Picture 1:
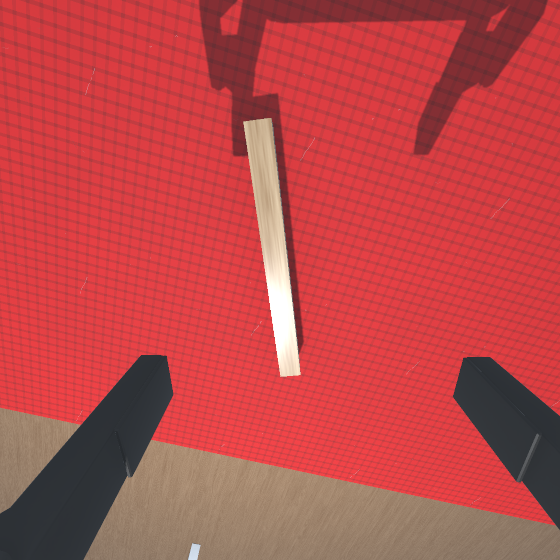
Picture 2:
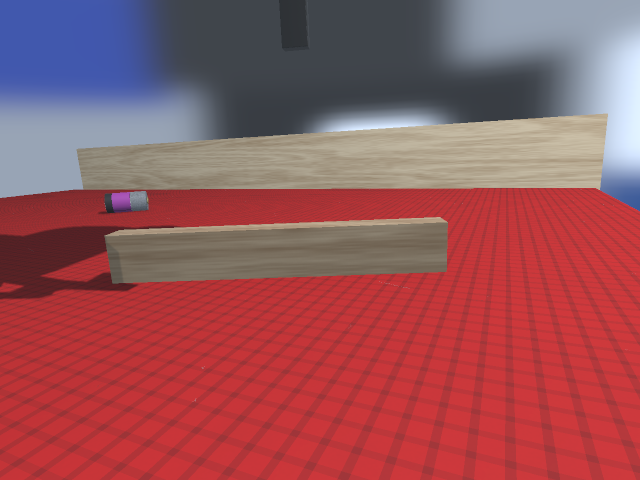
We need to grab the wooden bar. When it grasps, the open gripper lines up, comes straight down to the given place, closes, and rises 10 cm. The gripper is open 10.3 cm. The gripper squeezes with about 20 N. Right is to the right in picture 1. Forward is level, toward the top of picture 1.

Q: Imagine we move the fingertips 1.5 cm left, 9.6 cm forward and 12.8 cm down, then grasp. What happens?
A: It's held firmly, and lifts cleanly.

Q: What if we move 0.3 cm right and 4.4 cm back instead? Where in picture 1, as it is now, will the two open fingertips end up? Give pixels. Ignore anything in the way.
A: (192, 461) and (441, 464)

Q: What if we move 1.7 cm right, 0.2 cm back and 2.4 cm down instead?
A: (229, 342) and (463, 343)

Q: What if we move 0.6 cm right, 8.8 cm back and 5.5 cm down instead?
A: (230, 428) and (388, 429)

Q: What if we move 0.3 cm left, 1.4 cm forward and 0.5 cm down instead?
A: (163, 333) and (451, 334)

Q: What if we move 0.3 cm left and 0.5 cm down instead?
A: (167, 366) and (440, 368)

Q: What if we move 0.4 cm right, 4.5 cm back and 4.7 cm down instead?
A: (219, 385) and (399, 386)

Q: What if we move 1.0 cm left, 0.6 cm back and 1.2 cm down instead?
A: (159, 367) and (410, 368)

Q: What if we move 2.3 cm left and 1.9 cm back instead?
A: (119, 414) and (386, 416)
